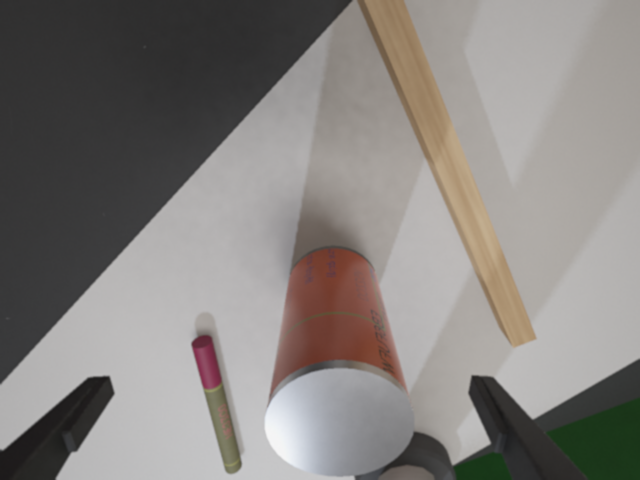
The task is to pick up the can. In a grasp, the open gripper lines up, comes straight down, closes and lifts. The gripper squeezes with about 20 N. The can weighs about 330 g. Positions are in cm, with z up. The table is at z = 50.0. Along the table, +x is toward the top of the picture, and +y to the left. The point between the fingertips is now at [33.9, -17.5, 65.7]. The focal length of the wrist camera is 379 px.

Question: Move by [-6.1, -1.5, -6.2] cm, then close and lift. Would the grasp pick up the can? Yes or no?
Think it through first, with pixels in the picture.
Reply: Open fingertips: [230, 385] and [437, 385]
Their height above the table: 9.6 cm
Way in: clear.
The fingers overlap it by 2.6 cm from their tips.
Width at the pads: 6.5 cm
Once gripped, the pads press on it head-on.
Weight: about 330 g
Center of mass: [335, 339], 0.2 cm horizontally from the middle of where it's gripped
The pads can hold that.
Answer: Yes

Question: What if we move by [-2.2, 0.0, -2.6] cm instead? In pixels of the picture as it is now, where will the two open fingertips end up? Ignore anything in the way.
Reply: [160, 377] and [435, 377]

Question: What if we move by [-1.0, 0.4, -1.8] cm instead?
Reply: [135, 368] and [436, 368]

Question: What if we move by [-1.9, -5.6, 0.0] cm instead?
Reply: [304, 431] and [639, 431]

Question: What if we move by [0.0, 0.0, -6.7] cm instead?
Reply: [187, 275] and [417, 274]

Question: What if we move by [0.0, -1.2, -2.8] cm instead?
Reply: [184, 326] and [473, 326]

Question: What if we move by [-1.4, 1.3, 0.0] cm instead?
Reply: [82, 417] and [421, 417]

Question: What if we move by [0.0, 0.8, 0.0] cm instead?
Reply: [85, 383] and [440, 383]
